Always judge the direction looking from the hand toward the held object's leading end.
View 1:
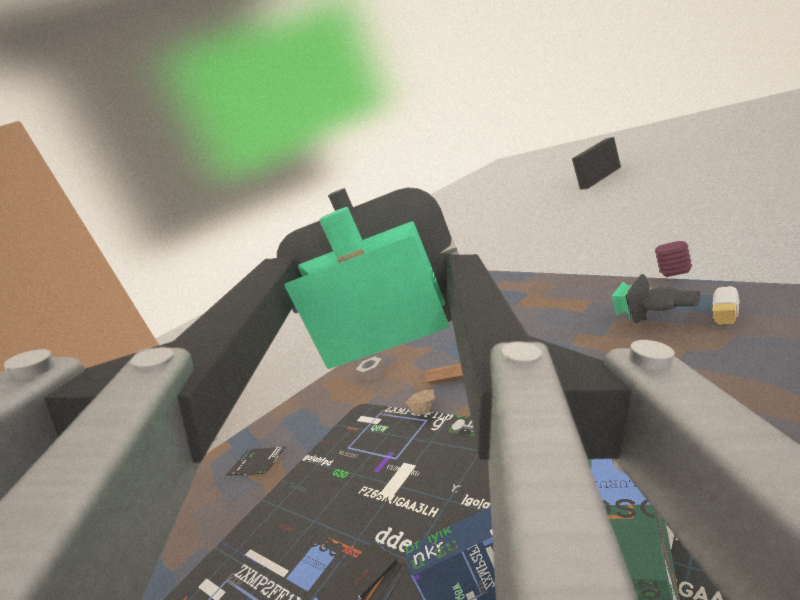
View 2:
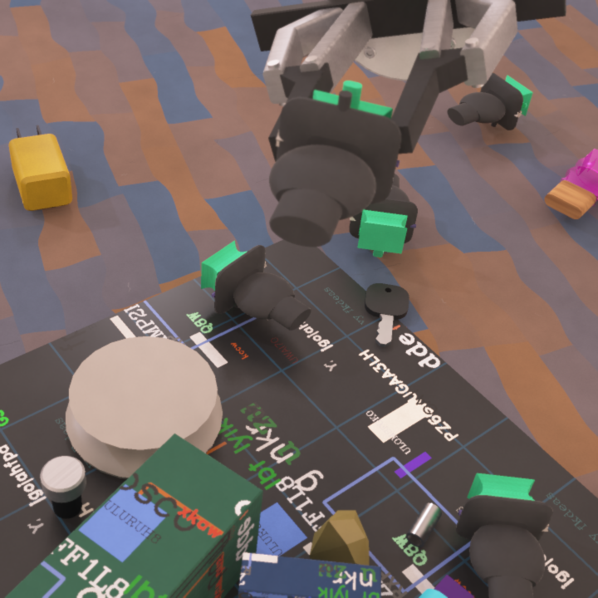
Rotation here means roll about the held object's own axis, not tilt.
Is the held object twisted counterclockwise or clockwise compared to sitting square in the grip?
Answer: Counterclockwise
